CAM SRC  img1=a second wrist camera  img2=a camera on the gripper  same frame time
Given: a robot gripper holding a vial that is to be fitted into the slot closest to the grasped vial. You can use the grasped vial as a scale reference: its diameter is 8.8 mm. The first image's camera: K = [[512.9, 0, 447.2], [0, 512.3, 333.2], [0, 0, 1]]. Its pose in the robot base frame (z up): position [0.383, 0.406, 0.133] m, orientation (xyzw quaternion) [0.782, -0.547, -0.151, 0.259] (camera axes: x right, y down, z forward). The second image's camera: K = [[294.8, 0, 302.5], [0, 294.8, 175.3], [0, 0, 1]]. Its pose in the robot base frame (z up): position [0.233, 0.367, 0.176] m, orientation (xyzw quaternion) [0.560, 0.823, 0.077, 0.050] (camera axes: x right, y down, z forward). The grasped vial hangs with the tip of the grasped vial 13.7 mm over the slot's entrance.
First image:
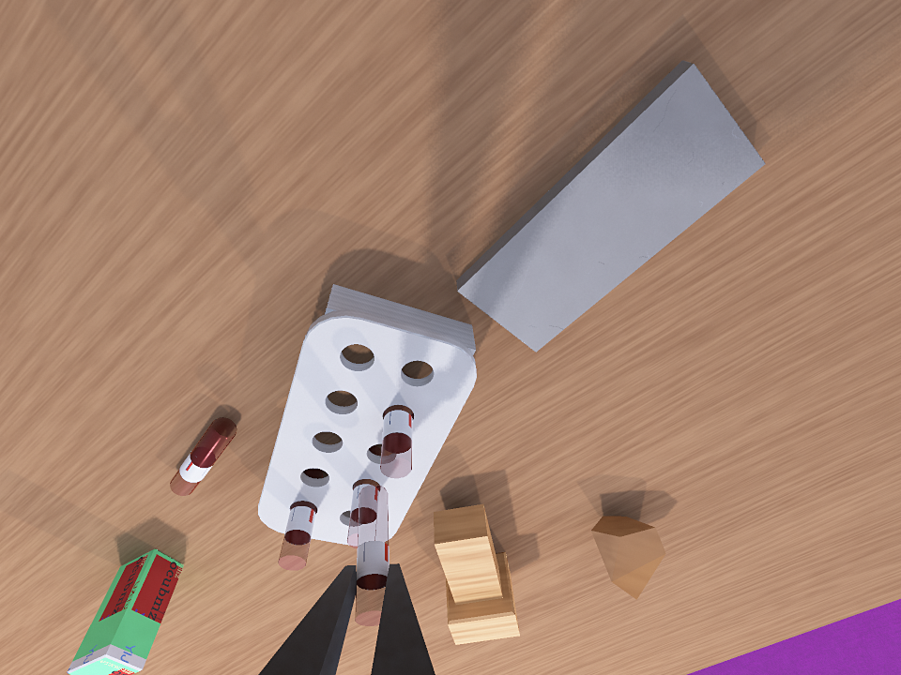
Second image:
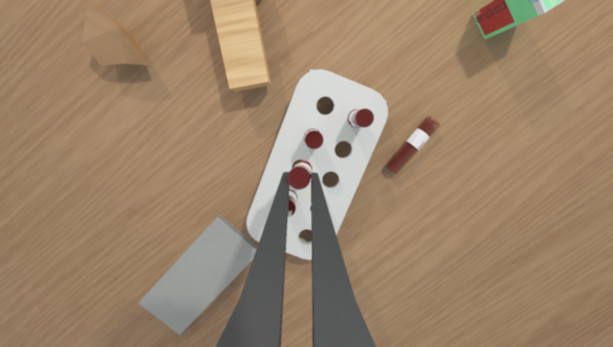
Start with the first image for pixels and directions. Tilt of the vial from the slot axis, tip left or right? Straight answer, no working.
left
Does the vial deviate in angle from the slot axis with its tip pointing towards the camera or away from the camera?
towards
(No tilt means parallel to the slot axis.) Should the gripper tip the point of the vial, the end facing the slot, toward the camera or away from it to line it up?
Away from it
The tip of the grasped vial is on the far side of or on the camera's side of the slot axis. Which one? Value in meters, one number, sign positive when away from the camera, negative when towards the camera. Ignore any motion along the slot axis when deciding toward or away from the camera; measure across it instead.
+0.0020
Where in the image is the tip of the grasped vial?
(373, 492)
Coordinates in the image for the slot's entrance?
(381, 454)
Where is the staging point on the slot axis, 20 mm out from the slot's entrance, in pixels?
(377, 505)
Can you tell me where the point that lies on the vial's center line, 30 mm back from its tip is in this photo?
(372, 590)
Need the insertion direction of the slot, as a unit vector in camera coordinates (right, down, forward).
[-0.05, -0.57, 0.82]
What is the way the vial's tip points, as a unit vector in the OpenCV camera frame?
[-0.11, -0.62, 0.78]
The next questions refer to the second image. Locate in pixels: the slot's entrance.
(300, 168)
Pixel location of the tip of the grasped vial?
(303, 169)
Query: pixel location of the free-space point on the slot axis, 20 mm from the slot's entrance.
(300, 174)
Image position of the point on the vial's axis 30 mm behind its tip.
(300, 176)
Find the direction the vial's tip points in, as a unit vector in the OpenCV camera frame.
[0.05, -0.11, 0.99]
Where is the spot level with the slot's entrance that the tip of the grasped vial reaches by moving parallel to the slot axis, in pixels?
(303, 165)
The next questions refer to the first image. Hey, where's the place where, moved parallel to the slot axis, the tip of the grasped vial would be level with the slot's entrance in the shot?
(376, 458)
